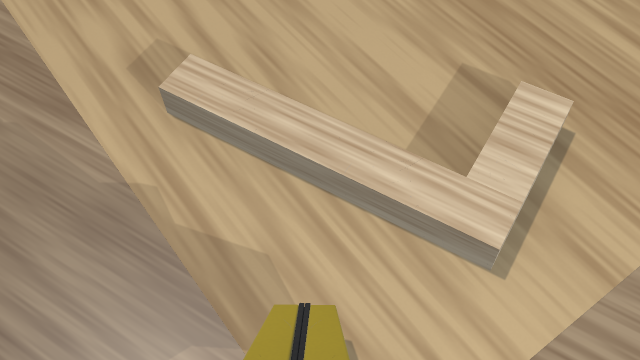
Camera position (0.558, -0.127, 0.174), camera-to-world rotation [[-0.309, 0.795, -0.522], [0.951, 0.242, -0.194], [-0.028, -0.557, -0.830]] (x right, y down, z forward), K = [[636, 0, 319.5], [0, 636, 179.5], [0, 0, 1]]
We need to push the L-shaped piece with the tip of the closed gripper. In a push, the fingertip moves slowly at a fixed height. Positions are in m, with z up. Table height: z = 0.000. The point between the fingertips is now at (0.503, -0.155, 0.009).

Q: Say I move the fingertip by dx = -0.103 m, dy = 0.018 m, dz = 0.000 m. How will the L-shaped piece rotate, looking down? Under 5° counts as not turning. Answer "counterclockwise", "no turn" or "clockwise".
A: counterclockwise
